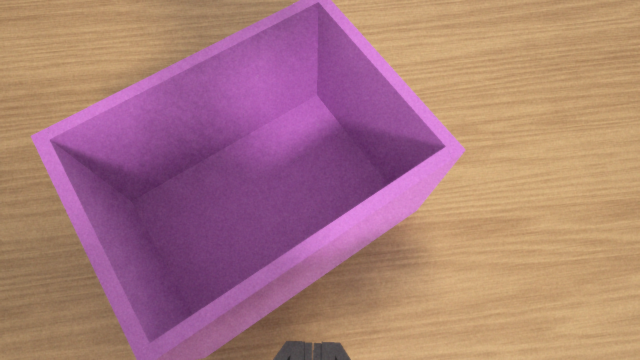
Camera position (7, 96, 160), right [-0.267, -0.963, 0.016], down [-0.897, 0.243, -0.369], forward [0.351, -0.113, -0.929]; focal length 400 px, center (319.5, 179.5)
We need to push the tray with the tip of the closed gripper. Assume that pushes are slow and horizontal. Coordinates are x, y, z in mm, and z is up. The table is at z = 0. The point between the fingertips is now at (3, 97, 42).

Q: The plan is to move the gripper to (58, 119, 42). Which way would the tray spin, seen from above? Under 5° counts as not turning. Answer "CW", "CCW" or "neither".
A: CW
